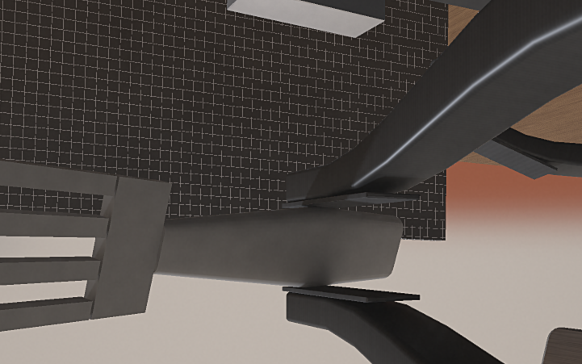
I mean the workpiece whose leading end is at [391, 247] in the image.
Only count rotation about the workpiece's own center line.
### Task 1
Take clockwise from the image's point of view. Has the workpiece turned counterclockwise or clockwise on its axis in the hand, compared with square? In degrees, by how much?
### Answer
clockwise, 15°
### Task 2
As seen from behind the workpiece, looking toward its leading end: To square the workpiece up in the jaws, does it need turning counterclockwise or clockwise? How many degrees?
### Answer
counterclockwise, 15°
